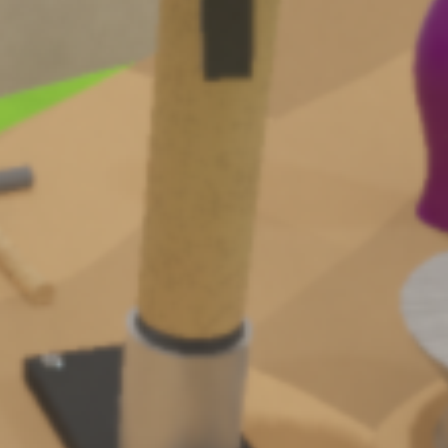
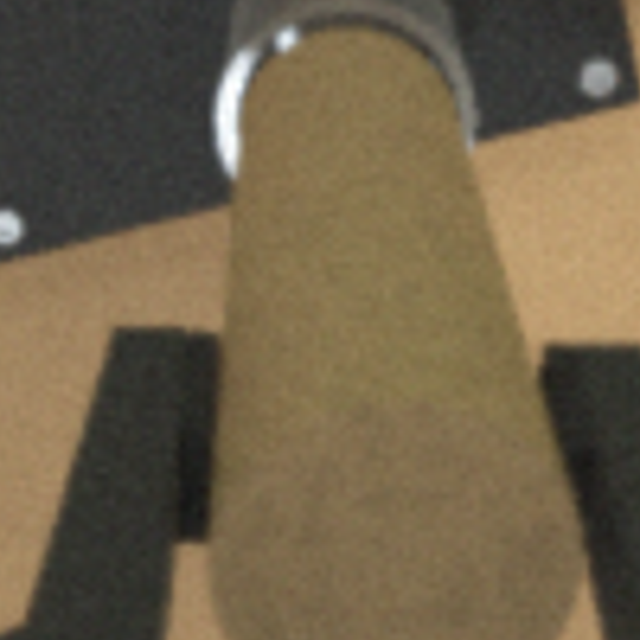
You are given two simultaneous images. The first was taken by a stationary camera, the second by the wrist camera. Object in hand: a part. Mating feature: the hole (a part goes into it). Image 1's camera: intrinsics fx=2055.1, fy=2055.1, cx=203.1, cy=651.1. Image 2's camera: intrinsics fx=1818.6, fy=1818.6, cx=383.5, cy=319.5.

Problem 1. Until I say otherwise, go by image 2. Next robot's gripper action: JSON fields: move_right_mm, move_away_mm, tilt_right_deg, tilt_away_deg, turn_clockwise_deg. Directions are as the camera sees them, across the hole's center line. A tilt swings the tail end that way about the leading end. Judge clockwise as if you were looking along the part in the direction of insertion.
{"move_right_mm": 0.1, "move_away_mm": -0.1, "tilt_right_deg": -1, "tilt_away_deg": 0, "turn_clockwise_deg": 0}
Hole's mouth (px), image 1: (189, 325)
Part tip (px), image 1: (190, 309)
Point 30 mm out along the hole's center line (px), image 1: (201, 205)
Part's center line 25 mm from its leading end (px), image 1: (200, 209)
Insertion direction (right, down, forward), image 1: [-0.09, 0.77, 0.64]
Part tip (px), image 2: (348, 136)
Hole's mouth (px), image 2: (347, 124)
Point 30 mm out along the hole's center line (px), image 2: (355, 218)
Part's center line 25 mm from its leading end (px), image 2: (357, 216)
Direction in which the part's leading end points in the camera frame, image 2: [-0.05, -0.40, 0.91]
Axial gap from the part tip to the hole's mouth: 4 mm
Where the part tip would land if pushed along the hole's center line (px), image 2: (347, 125)
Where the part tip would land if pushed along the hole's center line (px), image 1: (189, 325)
